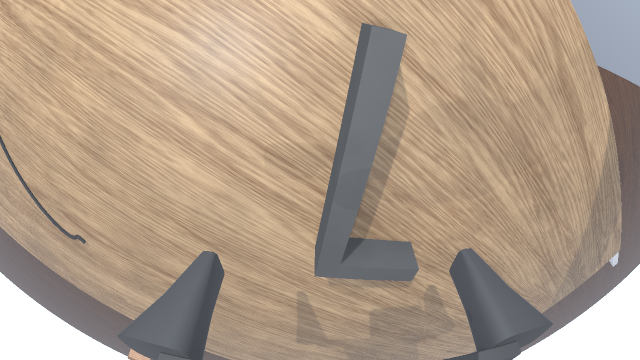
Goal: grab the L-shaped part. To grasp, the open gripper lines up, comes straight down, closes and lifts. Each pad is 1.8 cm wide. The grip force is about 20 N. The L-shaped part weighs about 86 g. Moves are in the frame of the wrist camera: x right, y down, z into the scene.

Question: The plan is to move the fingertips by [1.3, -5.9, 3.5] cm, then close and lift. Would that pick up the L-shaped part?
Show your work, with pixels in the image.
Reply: Open fingertips: [263, 139] and [447, 143]
Their height above the table: 1.0 cm
Way in: clear.
The fingers overlap it by 1.8 cm from their tips.
Width at the pads: 1.7 cm
Once gripped, the pads press on it head-on.
Weight: about 86 g
Center of mass: [357, 202], 4.1 cm horizontally from the middle of where it's gripped
The pads can hold that.
Answer: Yes.

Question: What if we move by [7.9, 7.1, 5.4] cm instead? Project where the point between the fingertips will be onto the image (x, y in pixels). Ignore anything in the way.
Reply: [441, 328]

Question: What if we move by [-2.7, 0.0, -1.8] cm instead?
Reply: [270, 281]

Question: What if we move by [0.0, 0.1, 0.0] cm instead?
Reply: [341, 269]

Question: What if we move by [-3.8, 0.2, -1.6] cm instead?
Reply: [243, 281]

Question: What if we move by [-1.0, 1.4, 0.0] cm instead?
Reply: [316, 297]

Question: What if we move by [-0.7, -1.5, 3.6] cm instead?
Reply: [323, 219]
